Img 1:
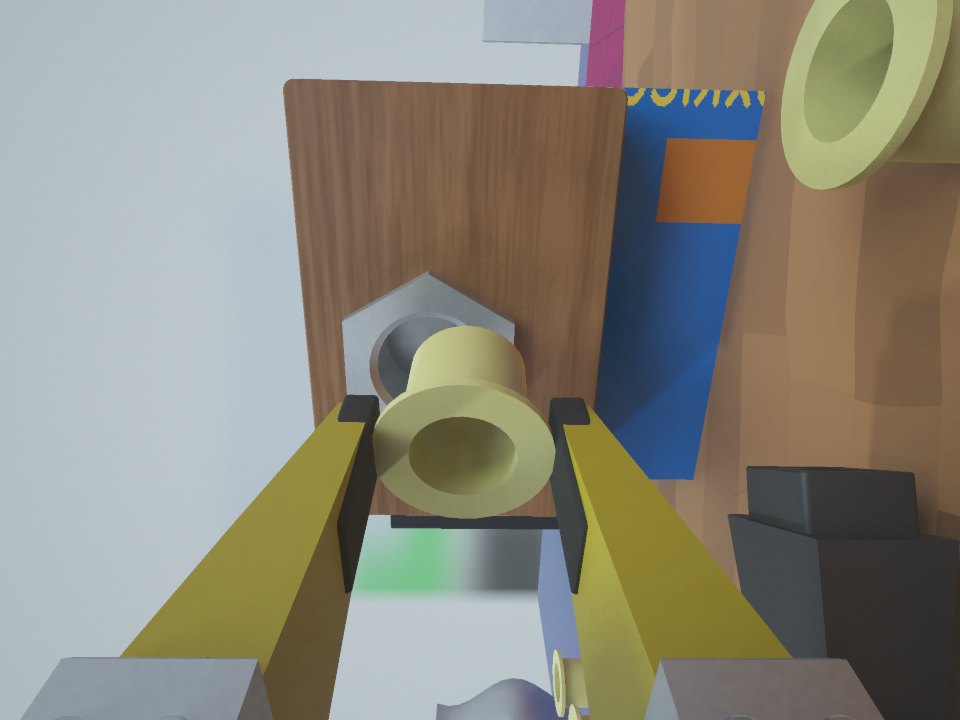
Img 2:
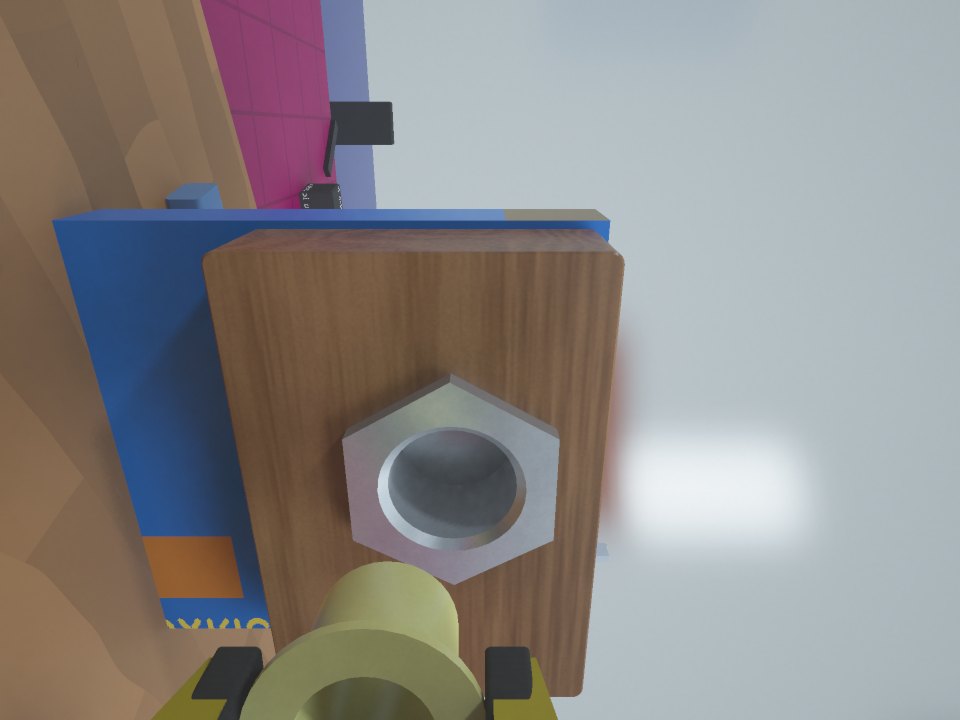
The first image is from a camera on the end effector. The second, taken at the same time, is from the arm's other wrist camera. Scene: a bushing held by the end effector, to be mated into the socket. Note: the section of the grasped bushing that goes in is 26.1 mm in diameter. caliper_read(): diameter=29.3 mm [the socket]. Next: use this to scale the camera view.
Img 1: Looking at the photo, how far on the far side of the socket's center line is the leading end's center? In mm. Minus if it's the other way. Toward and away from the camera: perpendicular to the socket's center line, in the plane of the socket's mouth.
-11
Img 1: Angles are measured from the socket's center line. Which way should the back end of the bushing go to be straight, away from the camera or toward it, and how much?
Toward the camera, 14 degrees.
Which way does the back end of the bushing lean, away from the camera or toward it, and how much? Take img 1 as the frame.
Away from the camera, 14 degrees.
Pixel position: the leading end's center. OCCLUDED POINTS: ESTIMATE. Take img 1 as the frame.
(468,374)
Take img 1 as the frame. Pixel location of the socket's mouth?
(429,369)
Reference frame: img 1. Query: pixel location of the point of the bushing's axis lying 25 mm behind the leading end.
(463,452)
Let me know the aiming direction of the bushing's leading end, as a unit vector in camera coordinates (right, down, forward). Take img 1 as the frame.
[0.02, -0.58, 0.82]
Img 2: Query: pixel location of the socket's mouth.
(452,492)
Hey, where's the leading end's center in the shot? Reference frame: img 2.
(388,626)
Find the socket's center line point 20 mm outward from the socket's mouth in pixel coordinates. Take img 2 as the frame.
(447,554)
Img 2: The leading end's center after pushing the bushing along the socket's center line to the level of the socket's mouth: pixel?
(406,529)
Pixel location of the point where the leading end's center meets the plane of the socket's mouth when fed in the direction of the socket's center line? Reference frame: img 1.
(468,335)
